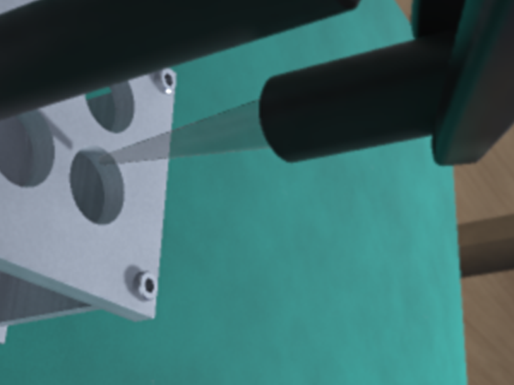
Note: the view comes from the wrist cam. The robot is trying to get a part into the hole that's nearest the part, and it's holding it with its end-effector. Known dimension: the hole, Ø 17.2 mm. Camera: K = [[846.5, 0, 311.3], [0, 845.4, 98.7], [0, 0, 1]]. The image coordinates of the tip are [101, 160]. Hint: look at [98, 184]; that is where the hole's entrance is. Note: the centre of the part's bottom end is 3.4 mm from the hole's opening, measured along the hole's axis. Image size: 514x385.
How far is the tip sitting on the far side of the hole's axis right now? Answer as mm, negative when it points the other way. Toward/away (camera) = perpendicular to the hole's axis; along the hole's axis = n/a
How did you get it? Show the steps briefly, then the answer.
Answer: Tip at [101, 160], hole at [98, 184]
Gap along the axis ≈ 3.4 mm
Pushed straight in, it lands at [89, 163]
Its miss has a component of 3.6 px nearer to the camera
Scale that way ≈ 3.1 px/mm
Offset = 3.6 / 3.1 = 1.2 mm
Answer: -1.2
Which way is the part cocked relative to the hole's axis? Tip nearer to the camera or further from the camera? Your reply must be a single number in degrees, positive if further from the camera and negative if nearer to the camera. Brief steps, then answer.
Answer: Tip at [101, 160]
50 mm back along its center line: [303, 114]
If it were straight, that would be at [312, 103]
The difference has a component of 10.4 px nearer to the camera
At about 2.26 px/mm, that's 10.4 / 2.26 = 4.6 mm
Its back end leans asin(4.6 / 50) = 5° that way, so its tip points further from the camera
Answer: 5
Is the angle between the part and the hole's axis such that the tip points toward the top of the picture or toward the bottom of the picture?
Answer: Up
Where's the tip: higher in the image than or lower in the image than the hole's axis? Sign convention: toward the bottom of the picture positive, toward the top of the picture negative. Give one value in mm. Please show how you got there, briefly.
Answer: Tip at [101, 160], hole at [98, 184]
Gap along the axis ≈ 3.4 mm
Pushed straight in, it lands at [89, 163]
Its miss has a component of 22.5 px toward the top of the picture
Scale that way ≈ 4.73 px/mm
Offset = 22.5 / 4.73 = 4.8 mm
Answer: -4.8
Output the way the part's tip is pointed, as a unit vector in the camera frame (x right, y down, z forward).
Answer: [-0.85, 0.20, 0.49]
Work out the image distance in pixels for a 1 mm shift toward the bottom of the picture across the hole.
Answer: 4.7
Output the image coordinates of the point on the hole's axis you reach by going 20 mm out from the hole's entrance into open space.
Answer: [175, 165]
